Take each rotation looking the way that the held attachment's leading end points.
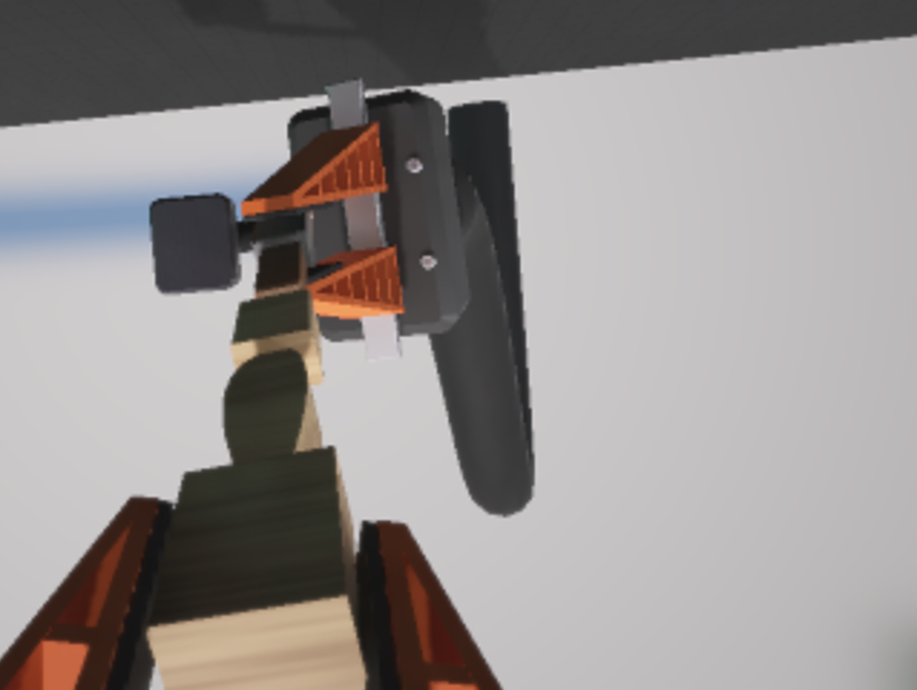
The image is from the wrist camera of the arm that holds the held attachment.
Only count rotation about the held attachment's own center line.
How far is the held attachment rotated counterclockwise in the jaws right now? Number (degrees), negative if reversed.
17.7
